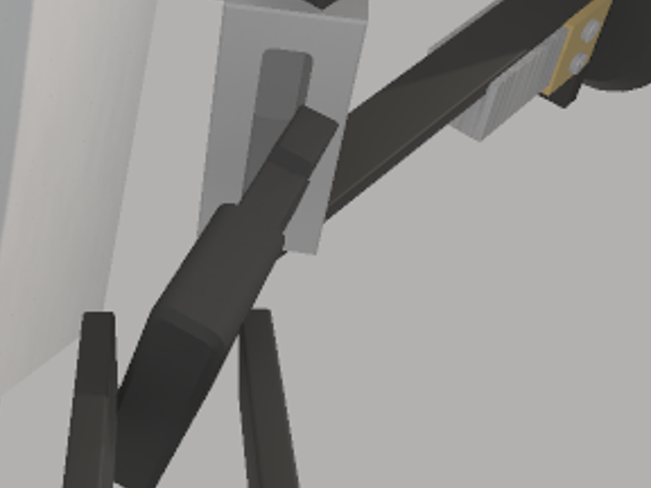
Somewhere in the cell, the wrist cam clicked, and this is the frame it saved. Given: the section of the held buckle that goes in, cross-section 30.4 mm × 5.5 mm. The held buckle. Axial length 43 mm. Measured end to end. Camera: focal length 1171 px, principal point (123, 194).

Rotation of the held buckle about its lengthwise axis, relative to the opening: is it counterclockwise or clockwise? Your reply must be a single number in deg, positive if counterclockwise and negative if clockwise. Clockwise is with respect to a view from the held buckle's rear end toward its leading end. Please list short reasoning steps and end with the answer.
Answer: Across its leading end, its midline runs from (268, 174) to (304, 193)
Matched to the opening, that would run from (267, 177) to (305, 190)
So it's rolled about 11° clockwise
Answer: -11

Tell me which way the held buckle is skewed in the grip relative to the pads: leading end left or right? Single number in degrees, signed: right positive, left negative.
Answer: 25

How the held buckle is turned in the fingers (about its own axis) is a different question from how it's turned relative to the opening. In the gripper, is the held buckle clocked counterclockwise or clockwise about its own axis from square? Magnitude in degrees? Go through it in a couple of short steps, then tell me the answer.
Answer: Across its leading end, its midline runs from (268, 174) to (304, 193)
Square in the fingers, that would run from (267, 179) to (305, 189)
So it's rolled about 17° clockwise
Answer: clockwise, 17°

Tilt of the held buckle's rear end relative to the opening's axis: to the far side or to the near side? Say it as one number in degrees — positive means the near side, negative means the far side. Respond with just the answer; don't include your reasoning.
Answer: 2

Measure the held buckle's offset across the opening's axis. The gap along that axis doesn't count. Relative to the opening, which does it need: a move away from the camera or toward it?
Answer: toward

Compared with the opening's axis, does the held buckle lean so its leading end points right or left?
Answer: right

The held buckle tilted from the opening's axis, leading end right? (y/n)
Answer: yes

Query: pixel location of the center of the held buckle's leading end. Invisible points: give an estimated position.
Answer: (286, 184)

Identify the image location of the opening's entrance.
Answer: (273, 141)

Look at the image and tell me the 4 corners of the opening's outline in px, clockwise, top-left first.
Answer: (263, 46), (314, 53), (282, 224), (238, 218)

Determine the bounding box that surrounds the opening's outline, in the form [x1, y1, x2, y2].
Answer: [238, 46, 314, 224]

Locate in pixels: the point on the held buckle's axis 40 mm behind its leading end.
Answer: (161, 392)

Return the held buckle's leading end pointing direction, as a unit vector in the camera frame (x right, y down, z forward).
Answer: [0.45, -0.59, 0.67]

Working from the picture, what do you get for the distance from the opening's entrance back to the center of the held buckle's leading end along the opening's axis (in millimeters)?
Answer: 6.5 mm

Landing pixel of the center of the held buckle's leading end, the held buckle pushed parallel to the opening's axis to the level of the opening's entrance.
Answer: (289, 153)

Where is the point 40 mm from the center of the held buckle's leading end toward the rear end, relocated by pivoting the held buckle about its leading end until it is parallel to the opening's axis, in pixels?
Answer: (262, 426)

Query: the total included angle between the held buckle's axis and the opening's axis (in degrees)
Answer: 17°
